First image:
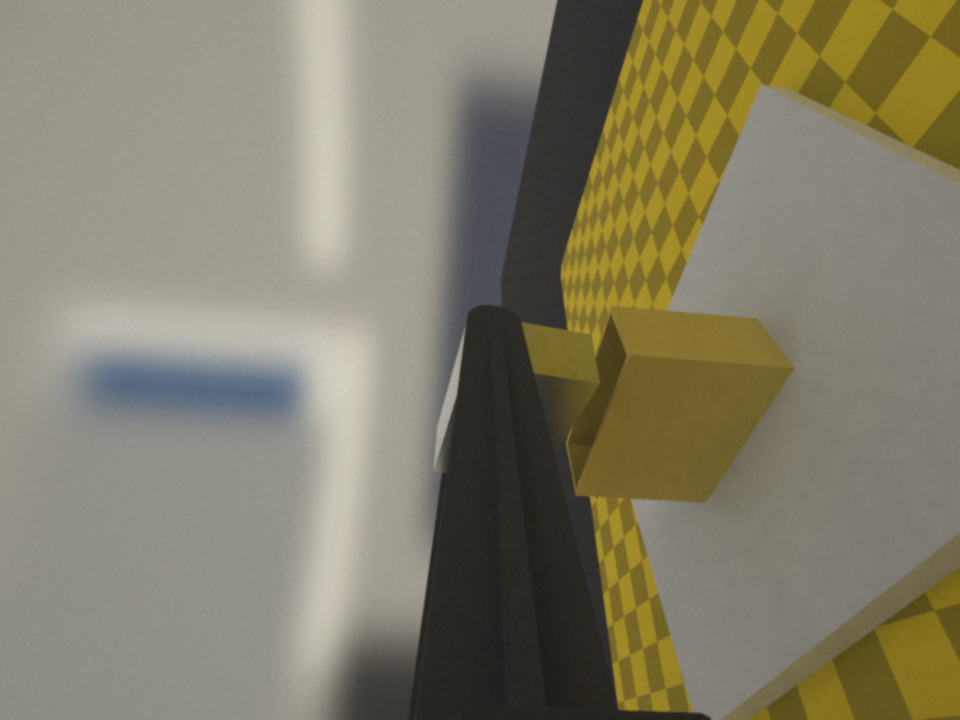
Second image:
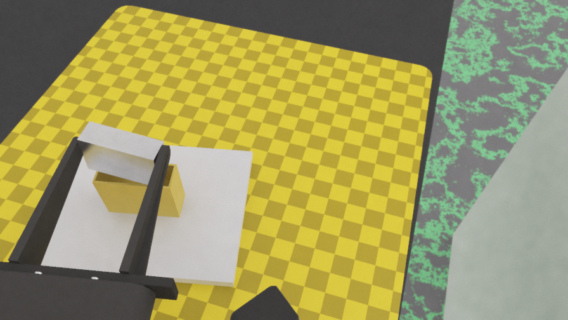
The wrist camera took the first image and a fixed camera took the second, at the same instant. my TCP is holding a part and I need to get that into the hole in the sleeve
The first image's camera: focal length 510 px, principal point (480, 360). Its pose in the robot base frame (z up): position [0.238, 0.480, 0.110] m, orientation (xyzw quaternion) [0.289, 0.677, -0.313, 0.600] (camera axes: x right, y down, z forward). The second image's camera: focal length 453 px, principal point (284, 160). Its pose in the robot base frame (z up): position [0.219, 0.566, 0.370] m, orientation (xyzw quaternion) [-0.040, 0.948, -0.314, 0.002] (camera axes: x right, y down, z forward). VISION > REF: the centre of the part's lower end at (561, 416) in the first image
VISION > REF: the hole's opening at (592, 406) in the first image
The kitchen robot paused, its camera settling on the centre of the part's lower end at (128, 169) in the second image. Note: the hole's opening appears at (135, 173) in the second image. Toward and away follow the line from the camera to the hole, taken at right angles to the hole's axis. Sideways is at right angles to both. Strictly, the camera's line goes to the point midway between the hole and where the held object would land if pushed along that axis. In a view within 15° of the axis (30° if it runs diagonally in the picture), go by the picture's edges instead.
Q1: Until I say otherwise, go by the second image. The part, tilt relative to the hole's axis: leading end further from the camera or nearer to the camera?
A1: further

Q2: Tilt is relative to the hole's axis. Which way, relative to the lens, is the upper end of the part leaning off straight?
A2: Toward the lens

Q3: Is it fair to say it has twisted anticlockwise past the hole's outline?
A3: No

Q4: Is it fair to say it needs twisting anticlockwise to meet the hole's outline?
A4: Yes

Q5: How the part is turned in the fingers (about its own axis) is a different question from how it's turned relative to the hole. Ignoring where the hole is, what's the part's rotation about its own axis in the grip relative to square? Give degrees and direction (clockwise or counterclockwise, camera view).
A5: 9° clockwise

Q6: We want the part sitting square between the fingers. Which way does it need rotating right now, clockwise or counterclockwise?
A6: It needs rotating counterclockwise, by 9°.

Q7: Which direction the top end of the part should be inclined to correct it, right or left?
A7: It should be inclined to the left.

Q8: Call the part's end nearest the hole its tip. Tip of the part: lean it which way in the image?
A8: Right

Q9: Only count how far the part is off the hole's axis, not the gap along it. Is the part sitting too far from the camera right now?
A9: No

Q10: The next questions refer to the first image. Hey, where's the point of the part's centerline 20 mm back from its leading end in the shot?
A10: (502, 407)

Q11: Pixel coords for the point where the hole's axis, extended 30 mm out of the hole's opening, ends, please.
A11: (503, 400)

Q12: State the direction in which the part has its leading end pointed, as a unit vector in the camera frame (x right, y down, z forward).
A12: [0.98, 0.16, 0.15]

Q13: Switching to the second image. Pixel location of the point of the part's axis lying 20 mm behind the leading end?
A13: (124, 154)

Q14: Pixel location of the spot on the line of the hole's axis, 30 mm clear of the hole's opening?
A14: (125, 151)

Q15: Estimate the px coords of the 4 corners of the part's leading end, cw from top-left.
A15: (99, 150), (167, 169), (158, 187), (88, 168)

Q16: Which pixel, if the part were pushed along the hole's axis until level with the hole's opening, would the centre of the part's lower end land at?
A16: (131, 176)

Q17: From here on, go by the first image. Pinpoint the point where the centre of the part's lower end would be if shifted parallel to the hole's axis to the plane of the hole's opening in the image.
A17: (592, 418)
